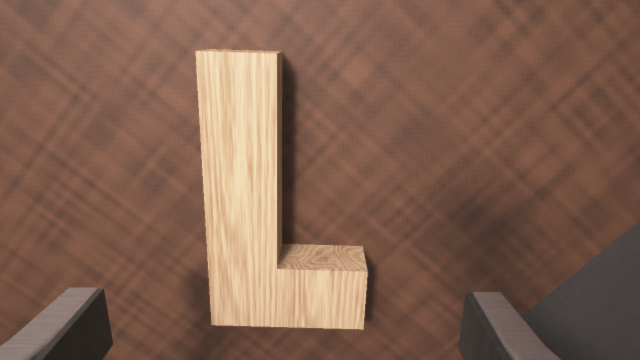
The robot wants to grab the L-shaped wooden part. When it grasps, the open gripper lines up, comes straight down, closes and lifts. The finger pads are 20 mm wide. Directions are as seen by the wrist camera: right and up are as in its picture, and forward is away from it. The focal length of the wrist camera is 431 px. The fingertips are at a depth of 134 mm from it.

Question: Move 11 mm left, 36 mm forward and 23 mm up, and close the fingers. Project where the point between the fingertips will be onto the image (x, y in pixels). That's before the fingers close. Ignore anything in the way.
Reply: (263, 231)

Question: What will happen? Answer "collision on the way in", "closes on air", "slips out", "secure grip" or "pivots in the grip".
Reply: closes on air

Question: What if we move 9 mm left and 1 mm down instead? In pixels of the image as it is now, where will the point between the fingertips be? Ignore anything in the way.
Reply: (255, 321)

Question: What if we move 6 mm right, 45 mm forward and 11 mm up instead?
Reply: (308, 257)

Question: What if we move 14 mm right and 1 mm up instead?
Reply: (329, 313)

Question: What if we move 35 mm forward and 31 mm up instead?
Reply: (292, 211)
